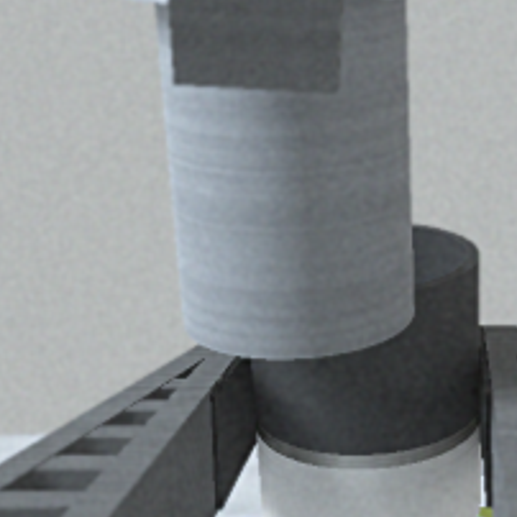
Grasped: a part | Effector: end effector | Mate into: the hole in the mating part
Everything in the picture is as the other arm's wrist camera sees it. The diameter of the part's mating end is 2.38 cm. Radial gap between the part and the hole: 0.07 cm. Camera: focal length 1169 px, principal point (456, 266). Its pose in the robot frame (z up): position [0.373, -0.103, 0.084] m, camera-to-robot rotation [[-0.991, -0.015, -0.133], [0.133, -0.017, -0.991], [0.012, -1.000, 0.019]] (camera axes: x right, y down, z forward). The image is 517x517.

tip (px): (300, 313)
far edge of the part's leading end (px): (301, 276)
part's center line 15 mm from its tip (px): (292, 174)
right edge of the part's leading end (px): (413, 308)
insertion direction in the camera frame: [0.01, 0.95, 0.32]
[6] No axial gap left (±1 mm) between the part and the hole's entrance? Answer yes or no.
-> yes
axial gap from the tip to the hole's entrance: 0.2 mm
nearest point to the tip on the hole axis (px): (362, 253)
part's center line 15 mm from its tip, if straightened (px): (292, 174)
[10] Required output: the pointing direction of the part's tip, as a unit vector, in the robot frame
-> [-0.07, -0.34, -0.94]
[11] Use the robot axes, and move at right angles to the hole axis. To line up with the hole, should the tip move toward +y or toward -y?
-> -y
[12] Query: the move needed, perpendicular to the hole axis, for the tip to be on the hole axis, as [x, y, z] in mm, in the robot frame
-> [-7.4, -17.9, 6.9]
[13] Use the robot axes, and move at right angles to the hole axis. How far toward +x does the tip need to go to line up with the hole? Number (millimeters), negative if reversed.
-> -7.4
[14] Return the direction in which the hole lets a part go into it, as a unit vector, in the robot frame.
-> [-0.07, -0.34, -0.94]
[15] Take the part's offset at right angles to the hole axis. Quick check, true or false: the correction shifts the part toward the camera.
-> False
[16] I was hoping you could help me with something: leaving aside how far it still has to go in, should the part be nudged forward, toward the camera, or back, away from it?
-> back
